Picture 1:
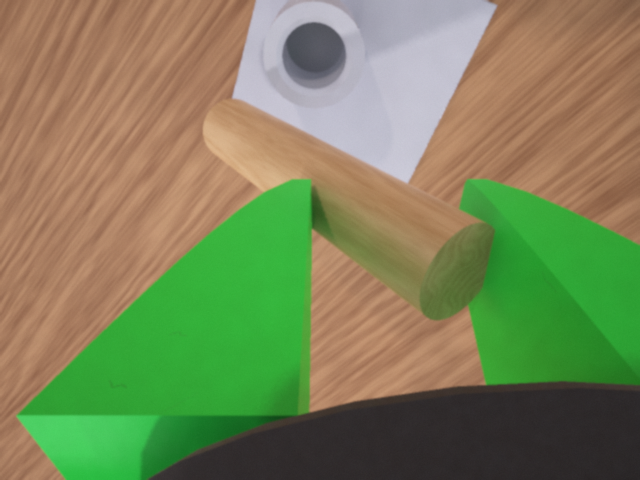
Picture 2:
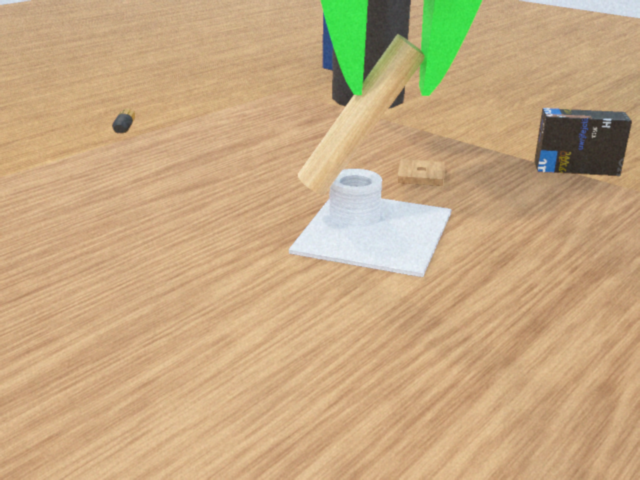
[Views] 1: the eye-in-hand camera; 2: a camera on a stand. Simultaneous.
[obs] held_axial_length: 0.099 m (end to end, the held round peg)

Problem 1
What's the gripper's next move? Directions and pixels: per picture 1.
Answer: Swing the held round peg's back end 30.8° left and 14.9° to the far side, pivoting on its tip. Move the held round peg 18.8 mm right and 29.4 mm to the near side. Then push it straight in.
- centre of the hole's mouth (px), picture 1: (314, 58)
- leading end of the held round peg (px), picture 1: (231, 129)
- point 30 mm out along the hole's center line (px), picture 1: (312, 84)
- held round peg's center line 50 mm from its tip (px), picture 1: (313, 180)
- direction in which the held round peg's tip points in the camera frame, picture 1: [-0.56, -0.42, 0.71]
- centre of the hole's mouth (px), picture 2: (355, 178)
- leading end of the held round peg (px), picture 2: (311, 183)
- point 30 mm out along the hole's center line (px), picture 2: (357, 133)
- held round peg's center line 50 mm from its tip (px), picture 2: (360, 116)
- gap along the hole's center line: 5.8 mm
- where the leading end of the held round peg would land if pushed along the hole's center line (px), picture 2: (311, 192)
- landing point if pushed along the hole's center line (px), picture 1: (234, 123)
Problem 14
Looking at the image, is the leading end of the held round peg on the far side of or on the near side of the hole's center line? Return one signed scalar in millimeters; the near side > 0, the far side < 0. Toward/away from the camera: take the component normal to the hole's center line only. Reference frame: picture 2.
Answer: 22.2
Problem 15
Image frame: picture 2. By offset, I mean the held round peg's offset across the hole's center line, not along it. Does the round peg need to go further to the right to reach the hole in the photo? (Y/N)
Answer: Y
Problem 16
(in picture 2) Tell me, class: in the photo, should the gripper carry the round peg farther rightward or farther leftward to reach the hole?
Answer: It should carry it farther rightward.
